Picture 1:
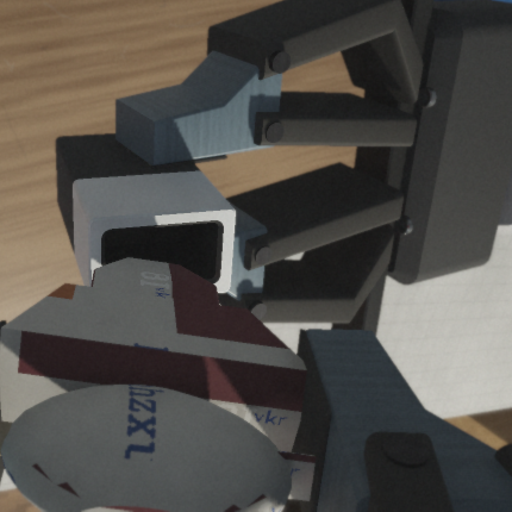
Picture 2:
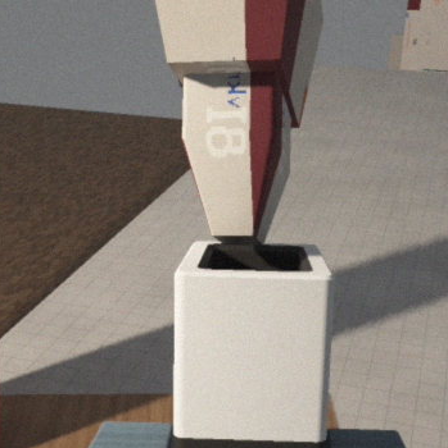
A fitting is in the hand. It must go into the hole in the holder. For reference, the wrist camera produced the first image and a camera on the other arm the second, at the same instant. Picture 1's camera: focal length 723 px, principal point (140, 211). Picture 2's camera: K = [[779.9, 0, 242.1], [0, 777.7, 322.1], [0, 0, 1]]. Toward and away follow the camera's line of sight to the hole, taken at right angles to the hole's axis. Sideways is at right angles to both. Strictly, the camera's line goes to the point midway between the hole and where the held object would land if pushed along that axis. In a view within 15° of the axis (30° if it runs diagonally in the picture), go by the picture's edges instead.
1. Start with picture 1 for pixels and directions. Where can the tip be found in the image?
(151, 273)
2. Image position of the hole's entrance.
(163, 257)
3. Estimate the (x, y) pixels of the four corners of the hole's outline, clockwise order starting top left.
(105, 233), (220, 223), (216, 280), (106, 291)
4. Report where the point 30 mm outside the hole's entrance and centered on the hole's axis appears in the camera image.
(214, 349)
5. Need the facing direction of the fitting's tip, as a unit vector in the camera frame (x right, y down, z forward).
[0.03, -0.41, 0.91]
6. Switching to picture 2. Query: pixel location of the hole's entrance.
(255, 256)
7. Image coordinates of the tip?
(238, 240)
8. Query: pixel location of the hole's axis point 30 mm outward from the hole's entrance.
(262, 5)
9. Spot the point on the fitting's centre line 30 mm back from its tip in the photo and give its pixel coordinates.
(243, 12)
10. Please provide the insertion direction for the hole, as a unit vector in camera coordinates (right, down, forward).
[-0.03, 0.97, 0.23]
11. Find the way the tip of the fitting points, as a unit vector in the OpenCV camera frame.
[-0.02, 1.00, -0.02]
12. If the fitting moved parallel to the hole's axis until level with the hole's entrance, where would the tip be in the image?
(238, 252)
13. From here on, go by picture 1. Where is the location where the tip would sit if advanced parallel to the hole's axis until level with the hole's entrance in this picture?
(149, 269)
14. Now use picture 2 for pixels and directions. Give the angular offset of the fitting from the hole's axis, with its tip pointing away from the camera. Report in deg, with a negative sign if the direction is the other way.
-15
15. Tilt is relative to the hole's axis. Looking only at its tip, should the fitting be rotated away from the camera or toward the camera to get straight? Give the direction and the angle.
Away from the camera, 15°
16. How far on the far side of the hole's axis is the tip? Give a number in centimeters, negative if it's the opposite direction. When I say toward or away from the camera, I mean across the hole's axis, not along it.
0.3
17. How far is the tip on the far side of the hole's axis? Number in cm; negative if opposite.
0.3
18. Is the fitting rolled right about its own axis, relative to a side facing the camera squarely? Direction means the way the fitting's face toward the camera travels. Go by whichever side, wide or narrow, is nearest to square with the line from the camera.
no
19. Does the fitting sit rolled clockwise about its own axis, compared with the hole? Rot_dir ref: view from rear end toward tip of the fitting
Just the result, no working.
yes
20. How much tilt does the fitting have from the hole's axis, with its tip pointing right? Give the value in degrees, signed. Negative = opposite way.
0
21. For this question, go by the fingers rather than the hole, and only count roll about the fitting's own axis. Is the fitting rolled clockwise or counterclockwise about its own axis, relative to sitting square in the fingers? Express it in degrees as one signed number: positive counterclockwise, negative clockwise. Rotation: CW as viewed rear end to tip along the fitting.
-8
